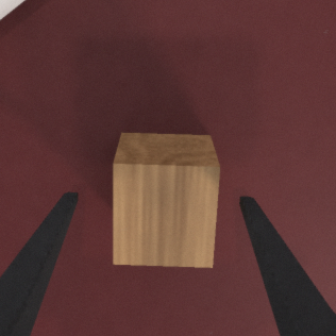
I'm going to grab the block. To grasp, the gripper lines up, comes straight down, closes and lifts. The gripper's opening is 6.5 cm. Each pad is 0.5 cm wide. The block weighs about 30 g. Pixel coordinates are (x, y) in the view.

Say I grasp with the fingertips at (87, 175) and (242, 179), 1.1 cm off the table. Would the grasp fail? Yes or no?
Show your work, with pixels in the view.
Way in: clear.
The fingers overlap it by 1.9 cm from their tips.
Width at the pads: 3.8 cm
Once gripped, the pads press on it head-on.
Weight: about 30 g
Center of mass: (164, 196), 0.6 cm horizontally from the middle of where it's gripped
The pads can hold that.
Answer: No
